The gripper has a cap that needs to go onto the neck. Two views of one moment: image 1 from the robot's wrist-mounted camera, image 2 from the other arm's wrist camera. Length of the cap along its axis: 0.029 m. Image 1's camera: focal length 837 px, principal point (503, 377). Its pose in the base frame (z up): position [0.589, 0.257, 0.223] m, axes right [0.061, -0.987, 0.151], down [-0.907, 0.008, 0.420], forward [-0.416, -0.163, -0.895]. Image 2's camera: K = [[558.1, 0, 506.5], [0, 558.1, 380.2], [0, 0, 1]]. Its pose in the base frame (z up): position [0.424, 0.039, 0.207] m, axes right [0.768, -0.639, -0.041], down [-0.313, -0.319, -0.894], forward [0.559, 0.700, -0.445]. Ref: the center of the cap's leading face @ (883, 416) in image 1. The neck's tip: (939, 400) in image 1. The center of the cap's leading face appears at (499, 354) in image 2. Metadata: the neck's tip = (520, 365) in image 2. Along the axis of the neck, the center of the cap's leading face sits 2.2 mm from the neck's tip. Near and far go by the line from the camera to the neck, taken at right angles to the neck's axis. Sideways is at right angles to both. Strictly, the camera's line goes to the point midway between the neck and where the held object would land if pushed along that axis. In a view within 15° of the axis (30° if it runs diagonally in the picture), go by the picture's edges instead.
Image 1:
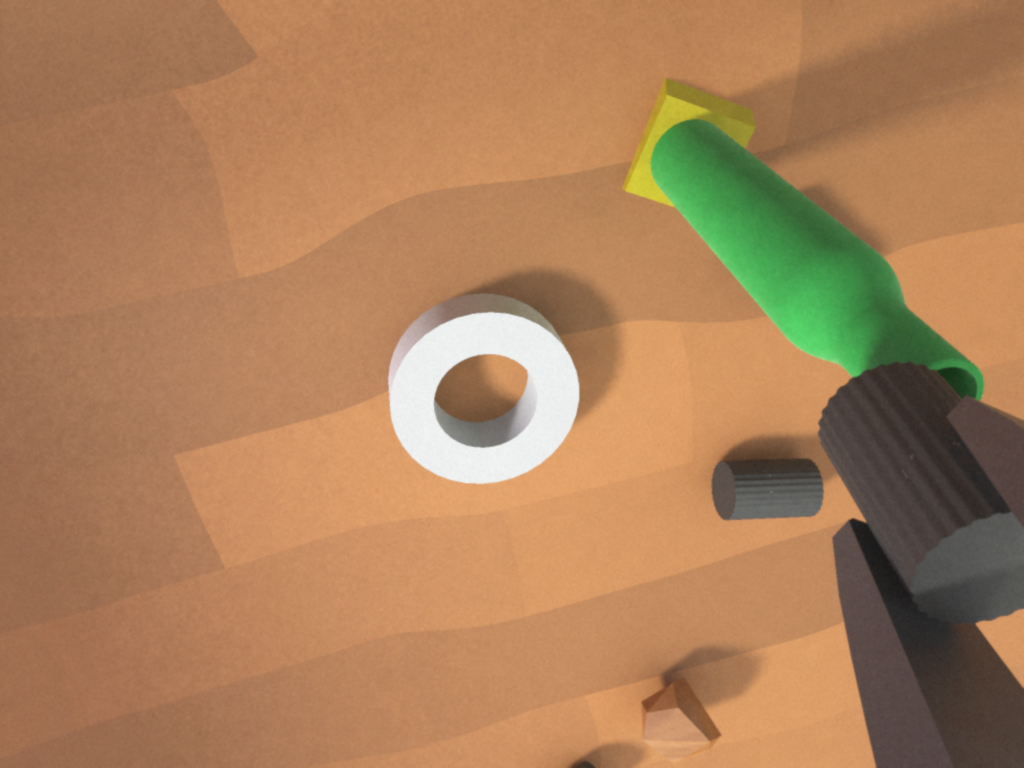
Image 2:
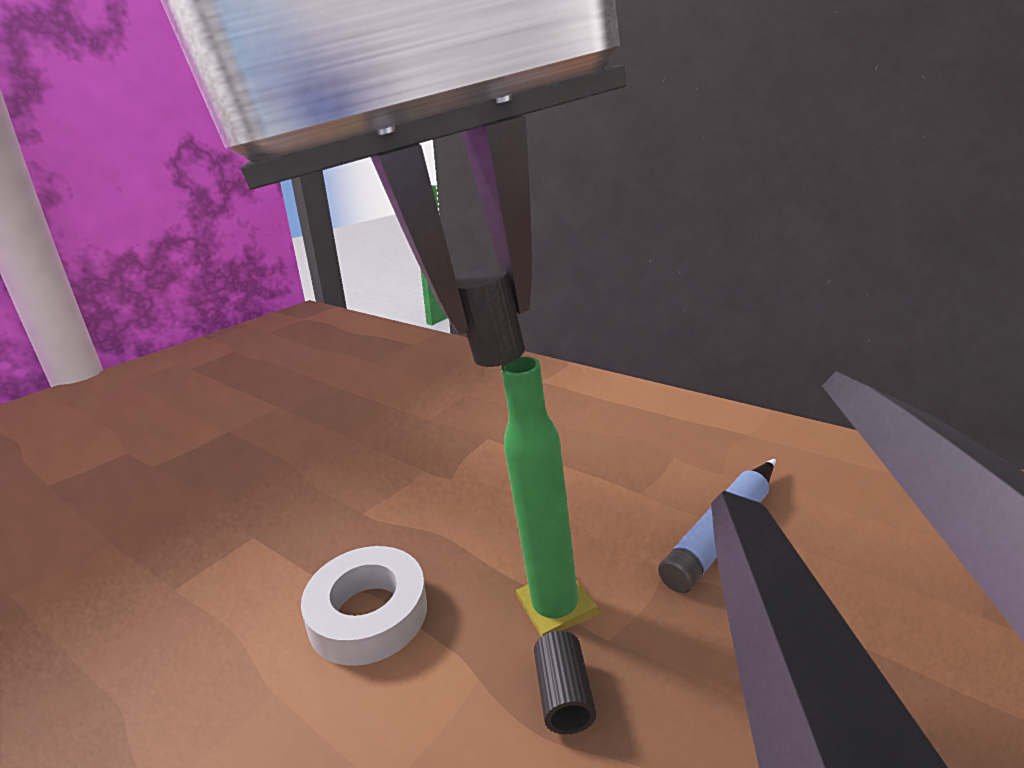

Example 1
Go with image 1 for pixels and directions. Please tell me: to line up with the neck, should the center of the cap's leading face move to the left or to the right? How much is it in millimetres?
right, 7.1 mm
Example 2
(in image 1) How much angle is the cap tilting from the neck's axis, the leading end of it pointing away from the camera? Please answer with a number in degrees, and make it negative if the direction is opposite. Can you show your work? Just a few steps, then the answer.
Leading end at (883, 416)
20 mm back along its center line: (953, 513)
If it were straight, that would be at (964, 506)
The difference has a component of 0.0 px further from the camera
At about 5.53 px/mm, that's 0.0 / 5.53 = 0.0 mm
Its tail end leans asin(0.0 / 20) = 0° that way
=> 0
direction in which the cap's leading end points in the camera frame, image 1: [-0.06, -0.57, 0.82]
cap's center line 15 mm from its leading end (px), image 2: (489, 316)
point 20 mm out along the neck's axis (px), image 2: (512, 312)
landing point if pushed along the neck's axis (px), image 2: (500, 359)
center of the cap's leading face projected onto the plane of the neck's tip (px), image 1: (876, 408)
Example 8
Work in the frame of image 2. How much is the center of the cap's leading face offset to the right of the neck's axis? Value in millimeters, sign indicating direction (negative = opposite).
-6.8
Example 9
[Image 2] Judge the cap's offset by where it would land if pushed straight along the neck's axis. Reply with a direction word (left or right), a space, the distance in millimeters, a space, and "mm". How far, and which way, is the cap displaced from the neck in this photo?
left 6.8 mm
